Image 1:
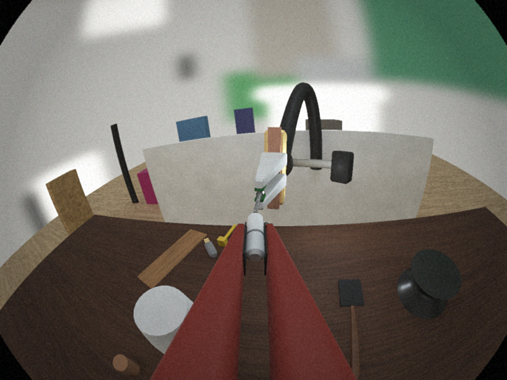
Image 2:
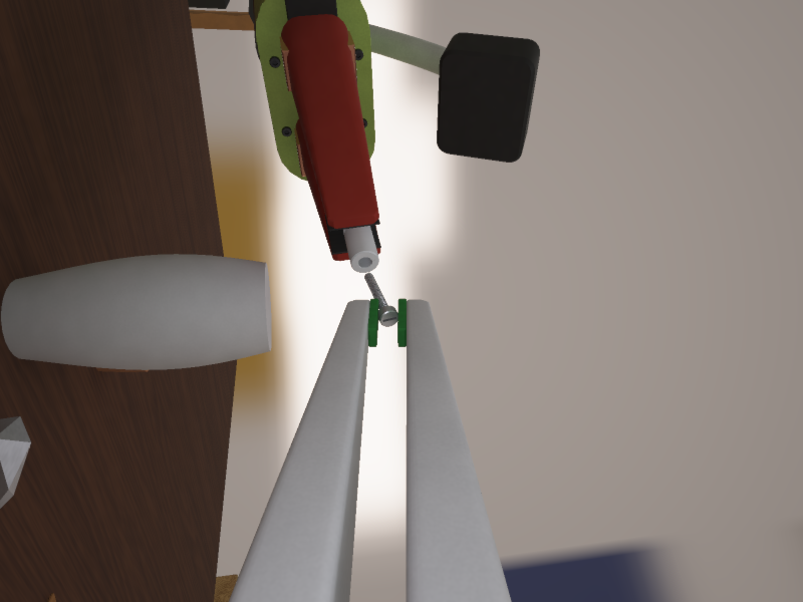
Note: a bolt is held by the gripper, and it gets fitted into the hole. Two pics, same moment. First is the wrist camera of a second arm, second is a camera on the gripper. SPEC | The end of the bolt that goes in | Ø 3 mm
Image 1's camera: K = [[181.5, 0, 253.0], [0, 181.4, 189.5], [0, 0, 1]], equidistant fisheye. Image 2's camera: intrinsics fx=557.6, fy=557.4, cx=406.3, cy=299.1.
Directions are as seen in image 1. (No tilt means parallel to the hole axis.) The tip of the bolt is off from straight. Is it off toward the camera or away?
away

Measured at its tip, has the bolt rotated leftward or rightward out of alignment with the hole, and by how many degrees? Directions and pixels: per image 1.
Leftward, 9°

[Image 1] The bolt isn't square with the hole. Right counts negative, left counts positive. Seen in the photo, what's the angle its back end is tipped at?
-9°

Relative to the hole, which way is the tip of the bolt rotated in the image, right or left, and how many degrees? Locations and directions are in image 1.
Left, 9 degrees
